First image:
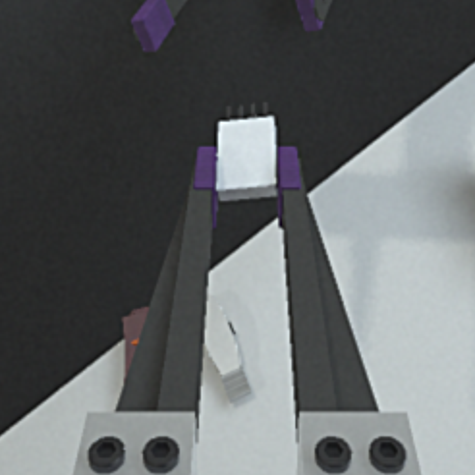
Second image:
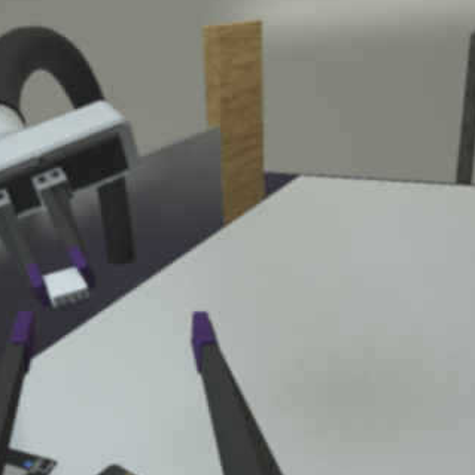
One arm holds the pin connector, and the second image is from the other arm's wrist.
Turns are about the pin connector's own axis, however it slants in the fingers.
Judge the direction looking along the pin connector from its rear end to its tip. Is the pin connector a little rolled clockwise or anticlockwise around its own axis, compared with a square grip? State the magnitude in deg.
8 deg anticlockwise
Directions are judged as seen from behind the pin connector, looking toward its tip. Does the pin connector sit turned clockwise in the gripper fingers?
No
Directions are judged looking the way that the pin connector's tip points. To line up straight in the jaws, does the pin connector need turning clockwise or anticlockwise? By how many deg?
8 deg clockwise
